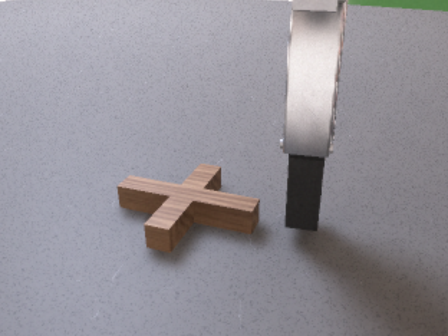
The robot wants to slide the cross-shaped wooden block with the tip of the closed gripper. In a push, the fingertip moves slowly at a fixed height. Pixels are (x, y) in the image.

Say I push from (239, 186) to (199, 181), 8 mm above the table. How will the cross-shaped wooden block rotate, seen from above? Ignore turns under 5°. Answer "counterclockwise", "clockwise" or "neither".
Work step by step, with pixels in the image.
In the image, it goes mostly left.
The center of mass is at (187, 203).
The push's line passes above the center of mass.
Pushing left, above the center of mass, turns it counterclockwise.
Answer: counterclockwise
